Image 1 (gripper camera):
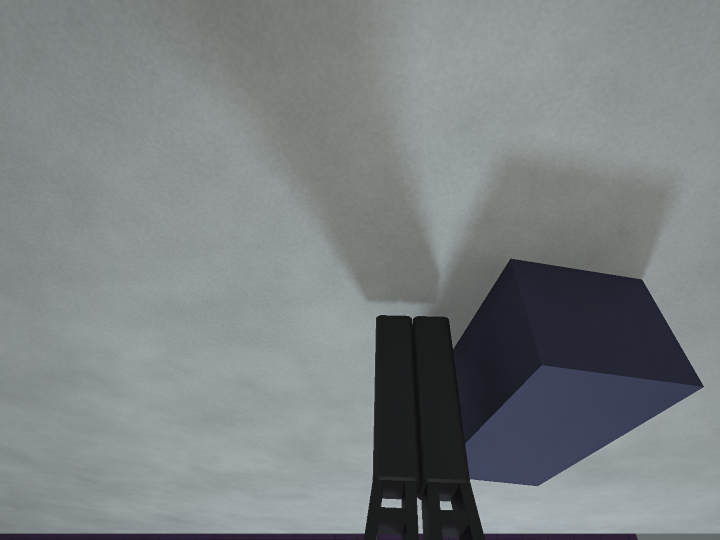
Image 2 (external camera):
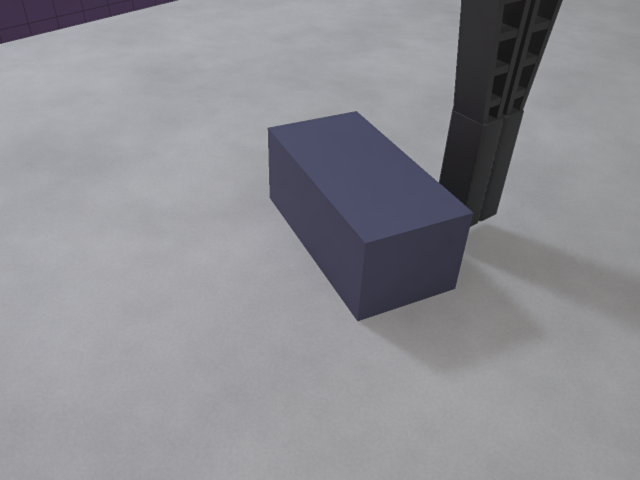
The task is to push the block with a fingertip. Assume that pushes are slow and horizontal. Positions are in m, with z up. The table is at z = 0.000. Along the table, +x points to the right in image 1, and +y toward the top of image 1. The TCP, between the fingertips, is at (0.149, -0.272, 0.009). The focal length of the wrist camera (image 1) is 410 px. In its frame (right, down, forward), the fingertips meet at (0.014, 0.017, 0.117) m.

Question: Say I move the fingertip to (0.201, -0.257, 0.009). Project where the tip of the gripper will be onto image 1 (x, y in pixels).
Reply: (619, 302)

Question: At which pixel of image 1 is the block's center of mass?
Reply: (526, 388)

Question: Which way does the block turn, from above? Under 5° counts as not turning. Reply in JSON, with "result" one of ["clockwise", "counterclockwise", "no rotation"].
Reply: {"result": "clockwise"}

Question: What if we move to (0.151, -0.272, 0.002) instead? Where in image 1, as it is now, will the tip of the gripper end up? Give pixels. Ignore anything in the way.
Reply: (415, 312)

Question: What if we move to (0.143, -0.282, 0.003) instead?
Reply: (385, 332)
